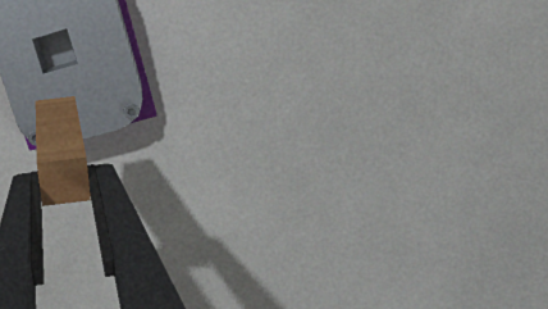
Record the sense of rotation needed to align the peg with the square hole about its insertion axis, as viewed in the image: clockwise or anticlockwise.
anticlockwise
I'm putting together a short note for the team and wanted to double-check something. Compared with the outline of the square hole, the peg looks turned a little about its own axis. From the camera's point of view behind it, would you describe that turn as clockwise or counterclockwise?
Clockwise
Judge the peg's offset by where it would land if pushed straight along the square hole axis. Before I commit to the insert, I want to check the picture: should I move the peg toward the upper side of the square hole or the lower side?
Move it toward the upper side in the picture.
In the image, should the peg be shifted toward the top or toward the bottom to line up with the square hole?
Toward the top
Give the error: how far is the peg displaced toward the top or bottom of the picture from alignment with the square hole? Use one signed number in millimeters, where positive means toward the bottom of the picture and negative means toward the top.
+14.8 mm
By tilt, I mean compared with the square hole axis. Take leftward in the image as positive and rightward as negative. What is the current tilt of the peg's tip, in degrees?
9°
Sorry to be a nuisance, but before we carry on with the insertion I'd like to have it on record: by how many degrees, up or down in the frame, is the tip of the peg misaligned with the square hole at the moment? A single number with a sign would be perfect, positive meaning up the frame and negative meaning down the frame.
+9°
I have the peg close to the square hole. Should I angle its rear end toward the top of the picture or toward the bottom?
Top
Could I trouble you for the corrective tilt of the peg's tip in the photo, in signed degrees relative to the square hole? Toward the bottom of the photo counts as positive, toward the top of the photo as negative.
+9°
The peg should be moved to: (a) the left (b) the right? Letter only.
a
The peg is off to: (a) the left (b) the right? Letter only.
b
